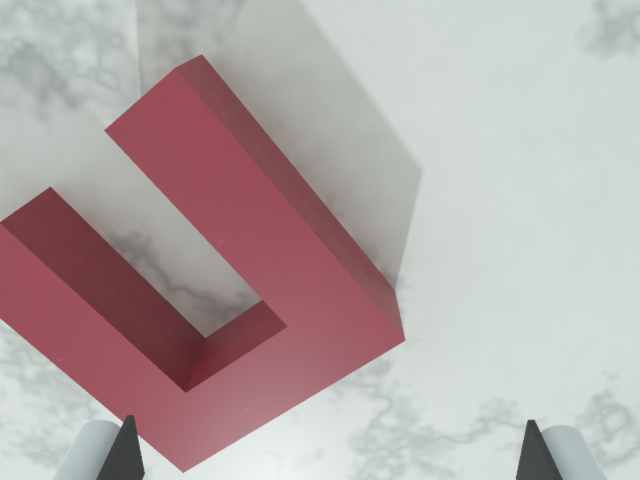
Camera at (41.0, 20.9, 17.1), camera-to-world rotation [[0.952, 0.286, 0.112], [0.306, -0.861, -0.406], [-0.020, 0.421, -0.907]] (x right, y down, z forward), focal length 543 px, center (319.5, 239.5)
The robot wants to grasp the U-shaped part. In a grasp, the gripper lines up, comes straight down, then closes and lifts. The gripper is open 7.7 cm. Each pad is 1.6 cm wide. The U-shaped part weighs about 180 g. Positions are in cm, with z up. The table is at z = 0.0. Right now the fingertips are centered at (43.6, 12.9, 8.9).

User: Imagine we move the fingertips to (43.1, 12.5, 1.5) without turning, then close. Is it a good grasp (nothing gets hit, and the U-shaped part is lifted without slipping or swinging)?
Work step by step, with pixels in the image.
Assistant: Open fingertips: (194, 277) and (428, 279)
Their height above the table: 1.5 cm
Way in: clear.
The fingers overlap it by 1.6 cm from their tips.
Width at the pads: 4.3 cm
Once gripped, the pads press on it about 10° from head-on.
Weight: about 180 g
Center of mass: (205, 295), 4.0 cm horizontally from the middle of where it's gripped
The pads can hold that.
Answer: Yes.
